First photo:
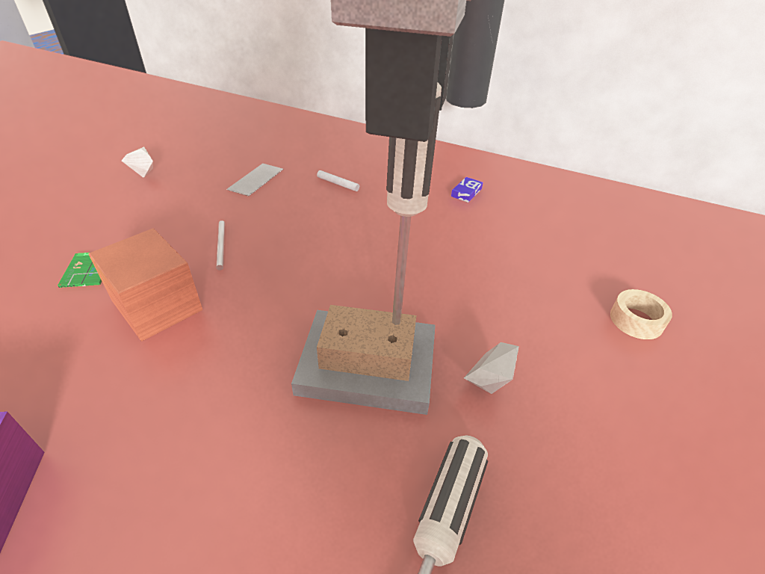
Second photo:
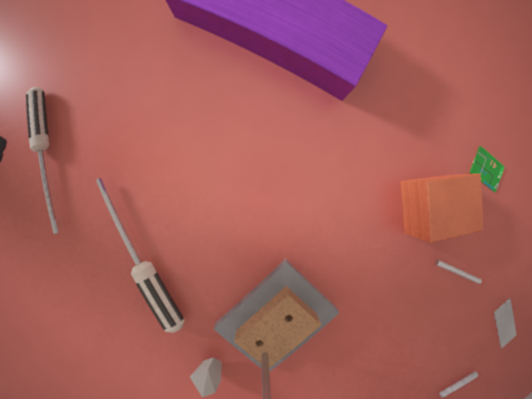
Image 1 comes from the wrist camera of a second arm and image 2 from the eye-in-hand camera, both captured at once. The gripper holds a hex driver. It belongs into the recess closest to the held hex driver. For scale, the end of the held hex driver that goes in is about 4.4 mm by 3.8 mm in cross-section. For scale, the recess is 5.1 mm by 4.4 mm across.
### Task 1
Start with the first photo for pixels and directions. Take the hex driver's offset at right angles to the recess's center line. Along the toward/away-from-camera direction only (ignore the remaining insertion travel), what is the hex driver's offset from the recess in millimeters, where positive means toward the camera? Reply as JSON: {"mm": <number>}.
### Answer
{"mm": -5.3}
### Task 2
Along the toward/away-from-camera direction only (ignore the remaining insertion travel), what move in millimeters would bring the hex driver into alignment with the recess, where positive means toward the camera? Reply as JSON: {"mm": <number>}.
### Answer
{"mm": 5.3}
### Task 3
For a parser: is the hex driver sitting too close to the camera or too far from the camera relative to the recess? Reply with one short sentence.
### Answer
It is too far from the camera.
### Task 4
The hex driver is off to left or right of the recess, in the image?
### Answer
Right
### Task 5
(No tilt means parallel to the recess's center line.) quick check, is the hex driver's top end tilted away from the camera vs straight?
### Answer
yes
